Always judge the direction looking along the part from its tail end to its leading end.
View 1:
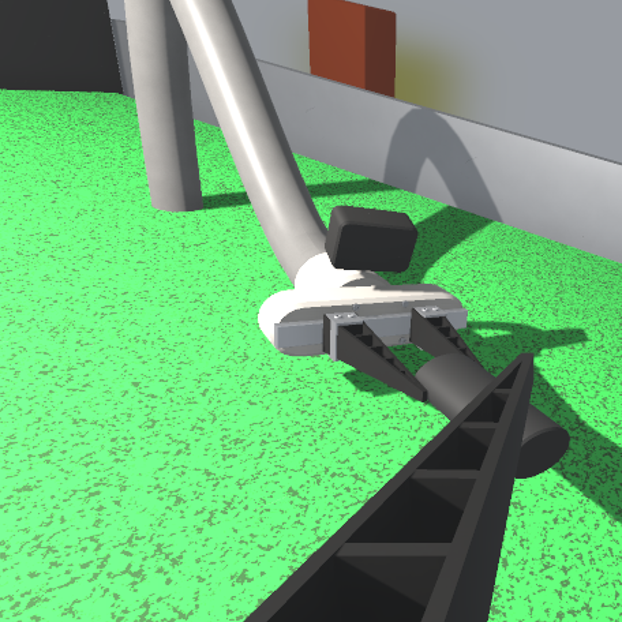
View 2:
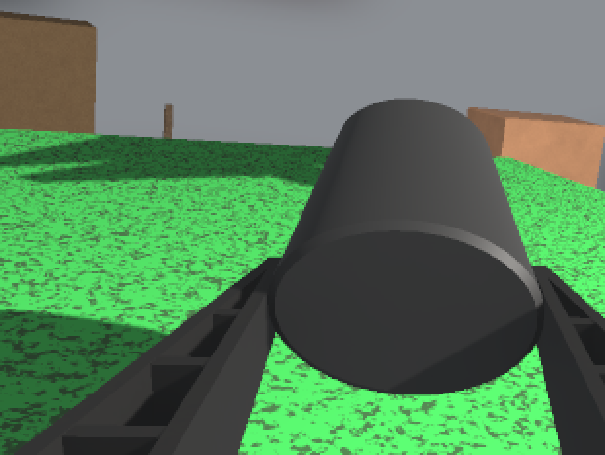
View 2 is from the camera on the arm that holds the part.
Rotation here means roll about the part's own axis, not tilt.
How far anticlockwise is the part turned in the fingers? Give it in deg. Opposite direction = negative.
-4
